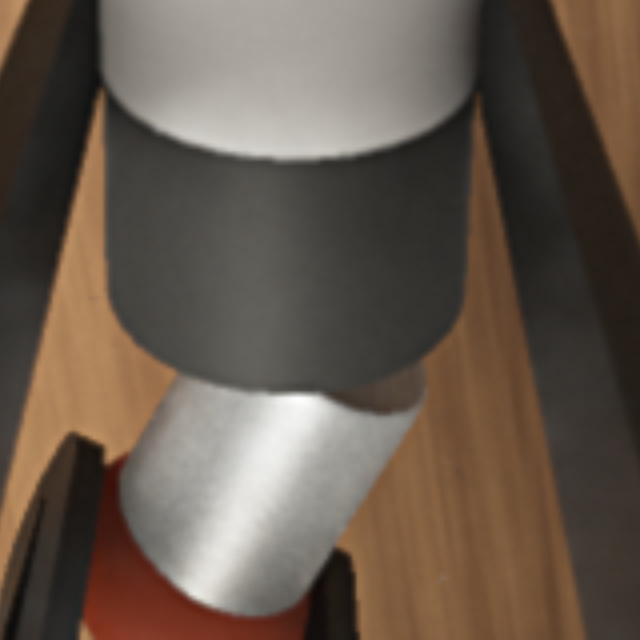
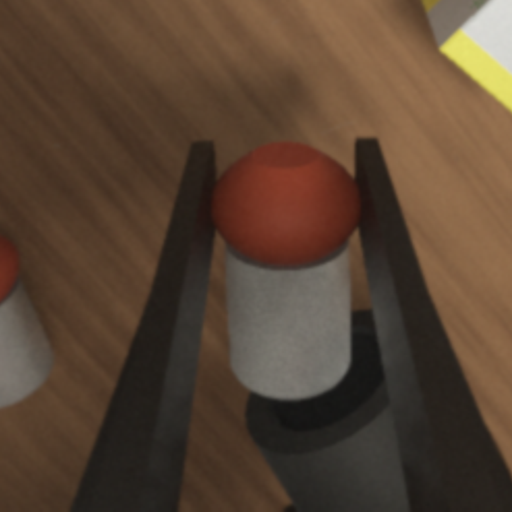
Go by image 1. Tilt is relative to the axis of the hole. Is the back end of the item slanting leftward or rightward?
It slants leftward.
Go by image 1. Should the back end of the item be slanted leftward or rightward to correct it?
It should be slanted rightward.
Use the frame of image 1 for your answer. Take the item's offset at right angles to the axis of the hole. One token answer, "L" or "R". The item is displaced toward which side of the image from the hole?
R
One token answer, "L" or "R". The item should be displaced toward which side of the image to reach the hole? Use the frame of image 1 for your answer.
L
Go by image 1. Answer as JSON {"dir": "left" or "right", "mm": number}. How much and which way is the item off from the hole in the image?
{"dir": "right", "mm": 5.5}
